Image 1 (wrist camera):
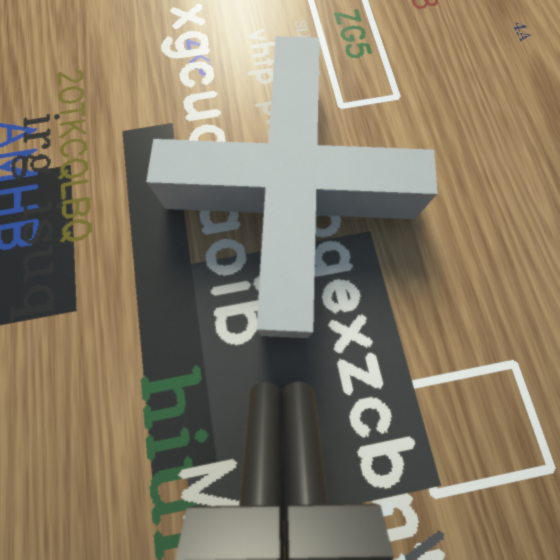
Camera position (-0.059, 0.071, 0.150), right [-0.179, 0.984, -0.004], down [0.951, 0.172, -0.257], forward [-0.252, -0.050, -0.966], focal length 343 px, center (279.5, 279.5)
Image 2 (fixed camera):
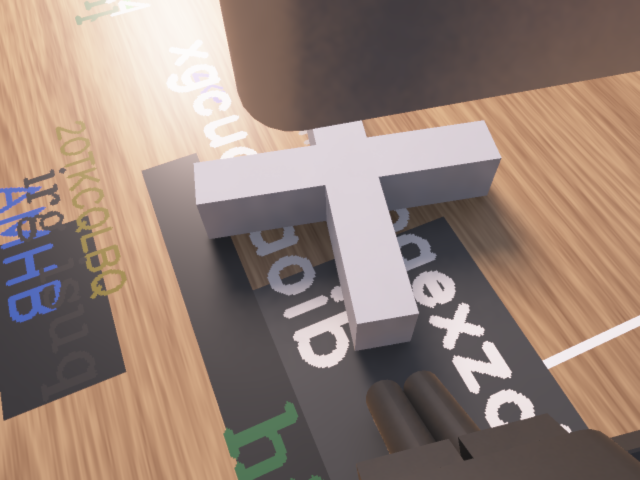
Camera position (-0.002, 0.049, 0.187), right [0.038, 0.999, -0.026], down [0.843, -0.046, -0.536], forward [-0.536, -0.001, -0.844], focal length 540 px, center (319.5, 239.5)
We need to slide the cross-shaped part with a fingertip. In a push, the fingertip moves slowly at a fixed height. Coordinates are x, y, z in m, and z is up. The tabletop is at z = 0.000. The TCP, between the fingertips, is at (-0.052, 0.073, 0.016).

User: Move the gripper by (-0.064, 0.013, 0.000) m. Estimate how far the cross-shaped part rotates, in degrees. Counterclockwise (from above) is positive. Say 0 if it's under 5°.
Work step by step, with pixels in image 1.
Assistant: The push goes from (281, 391) to (339, 239).
In image 1, it goes mostly up.
The center of mass is at (291, 181). Projected to the push's height, it's at (291, 176).
The push's line passes right of the center of mass.
Pushing up, right of the center of mass, turns it counterclockwise.
Answer: 15
